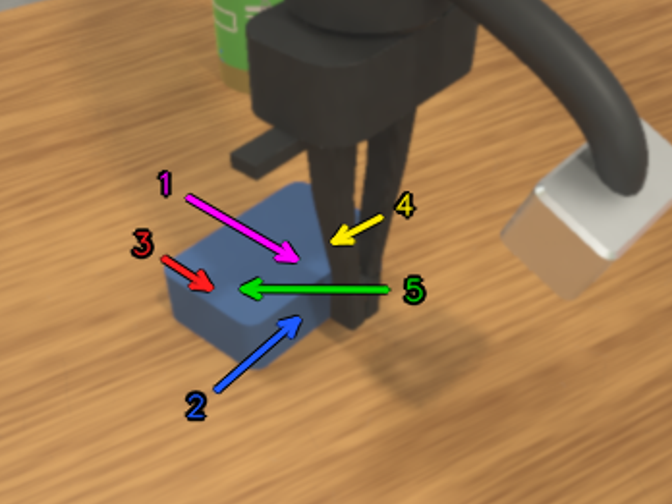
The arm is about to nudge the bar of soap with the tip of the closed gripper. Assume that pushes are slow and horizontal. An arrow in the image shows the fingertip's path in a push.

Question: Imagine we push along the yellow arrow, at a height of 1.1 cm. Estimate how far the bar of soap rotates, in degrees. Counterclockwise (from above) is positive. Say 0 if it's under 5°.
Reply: 0

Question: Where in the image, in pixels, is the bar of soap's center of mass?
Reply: [277, 270]

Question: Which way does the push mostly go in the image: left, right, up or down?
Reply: left
